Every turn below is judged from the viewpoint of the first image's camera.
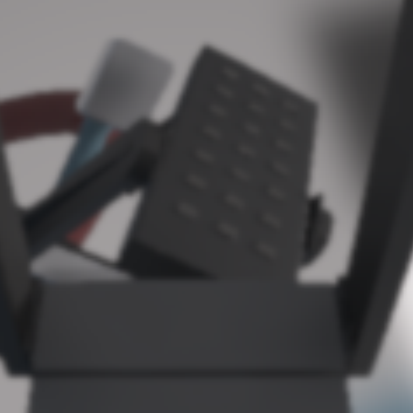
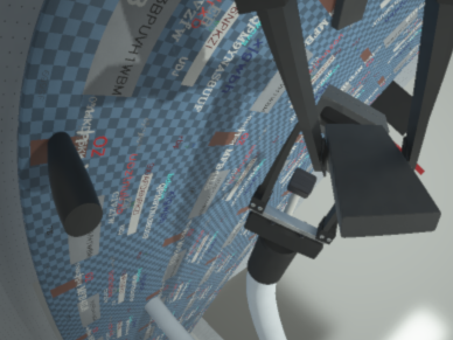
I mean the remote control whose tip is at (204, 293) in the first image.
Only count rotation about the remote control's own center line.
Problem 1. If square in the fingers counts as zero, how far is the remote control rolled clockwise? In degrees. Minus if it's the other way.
-7

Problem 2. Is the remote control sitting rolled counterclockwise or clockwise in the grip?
counterclockwise

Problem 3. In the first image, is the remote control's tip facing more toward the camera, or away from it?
toward
